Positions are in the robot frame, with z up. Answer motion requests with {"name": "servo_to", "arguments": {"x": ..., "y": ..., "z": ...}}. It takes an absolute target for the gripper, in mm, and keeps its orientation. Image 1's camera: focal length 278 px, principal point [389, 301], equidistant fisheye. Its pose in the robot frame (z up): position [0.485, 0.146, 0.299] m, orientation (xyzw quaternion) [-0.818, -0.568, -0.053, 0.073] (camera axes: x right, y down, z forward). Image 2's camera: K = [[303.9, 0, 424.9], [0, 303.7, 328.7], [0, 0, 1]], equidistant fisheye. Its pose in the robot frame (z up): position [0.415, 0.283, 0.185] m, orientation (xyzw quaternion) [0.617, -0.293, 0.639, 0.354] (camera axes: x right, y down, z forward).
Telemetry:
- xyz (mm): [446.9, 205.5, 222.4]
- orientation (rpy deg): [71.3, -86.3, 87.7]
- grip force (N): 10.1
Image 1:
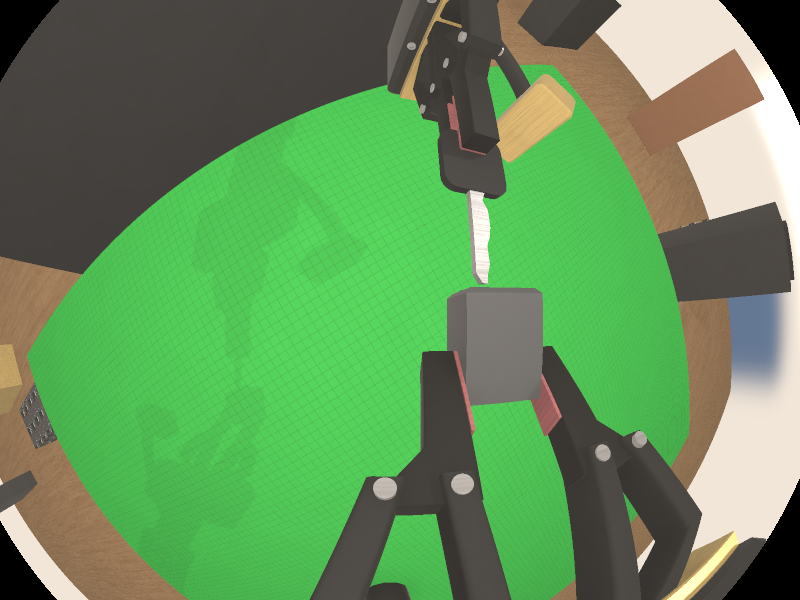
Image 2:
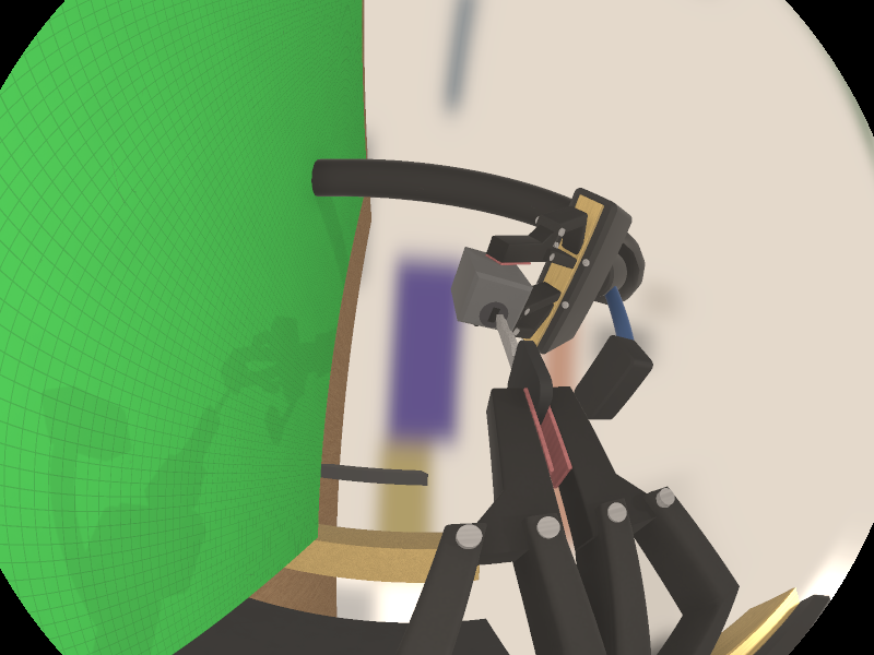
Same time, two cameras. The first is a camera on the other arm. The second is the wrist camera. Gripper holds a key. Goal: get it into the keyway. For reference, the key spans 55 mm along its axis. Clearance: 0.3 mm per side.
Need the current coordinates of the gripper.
[446.9, 205.5, 222.4]
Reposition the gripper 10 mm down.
{"name": "servo_to", "arguments": {"x": 446.9, "y": 205.5, "z": 212.4}}
